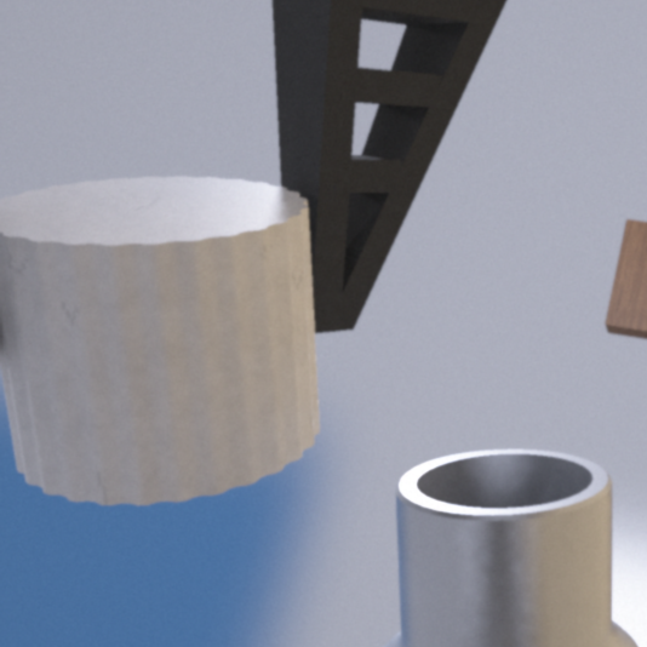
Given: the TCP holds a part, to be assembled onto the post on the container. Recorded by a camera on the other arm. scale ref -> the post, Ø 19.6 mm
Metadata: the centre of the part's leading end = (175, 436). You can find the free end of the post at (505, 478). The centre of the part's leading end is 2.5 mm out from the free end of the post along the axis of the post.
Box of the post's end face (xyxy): [395, 448, 611, 515]
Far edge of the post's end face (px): (488, 449)
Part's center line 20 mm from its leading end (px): (154, 234)
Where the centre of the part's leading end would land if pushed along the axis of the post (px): (177, 461)

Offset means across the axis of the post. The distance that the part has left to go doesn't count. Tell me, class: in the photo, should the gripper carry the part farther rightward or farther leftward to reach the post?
It should carry it farther rightward.

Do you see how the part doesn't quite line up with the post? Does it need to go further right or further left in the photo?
It needs to go further right.

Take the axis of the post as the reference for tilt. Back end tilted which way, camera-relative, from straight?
Toward the camera.

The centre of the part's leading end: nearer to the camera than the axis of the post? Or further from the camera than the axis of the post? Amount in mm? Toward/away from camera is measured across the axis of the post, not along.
Further, 14.1 mm
